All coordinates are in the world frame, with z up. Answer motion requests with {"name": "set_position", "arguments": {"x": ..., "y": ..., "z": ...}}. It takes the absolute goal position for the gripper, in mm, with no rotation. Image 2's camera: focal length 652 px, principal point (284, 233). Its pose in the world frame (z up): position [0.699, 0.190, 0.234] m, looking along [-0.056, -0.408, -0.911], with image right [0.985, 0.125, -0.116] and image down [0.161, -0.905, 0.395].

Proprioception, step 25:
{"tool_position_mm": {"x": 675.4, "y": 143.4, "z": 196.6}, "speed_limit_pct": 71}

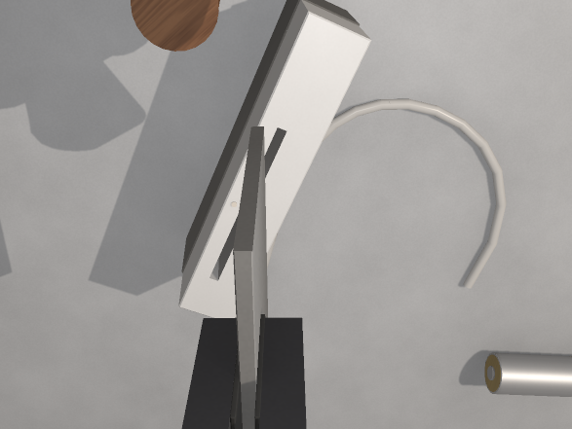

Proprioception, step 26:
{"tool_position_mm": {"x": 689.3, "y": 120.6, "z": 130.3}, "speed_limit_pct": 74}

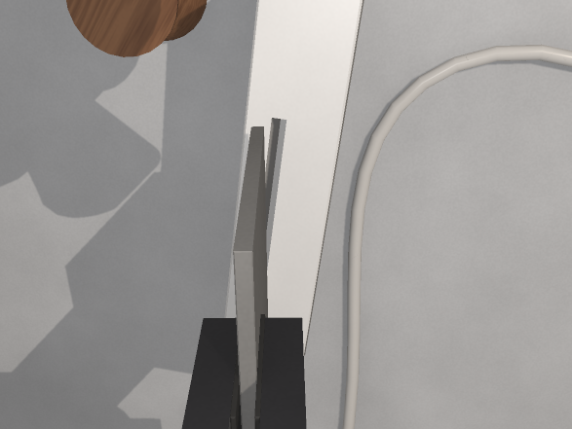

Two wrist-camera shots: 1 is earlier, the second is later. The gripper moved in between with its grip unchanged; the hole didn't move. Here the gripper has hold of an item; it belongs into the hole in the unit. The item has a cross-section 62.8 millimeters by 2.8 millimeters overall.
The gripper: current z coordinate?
130.3
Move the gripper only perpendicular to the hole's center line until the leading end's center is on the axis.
{"name": "set_position", "arguments": {"x": 689.3, "y": 120.6, "z": 130.3}}
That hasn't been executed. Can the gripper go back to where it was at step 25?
{"name": "set_position", "arguments": {"x": 675.4, "y": 143.4, "z": 196.6}}
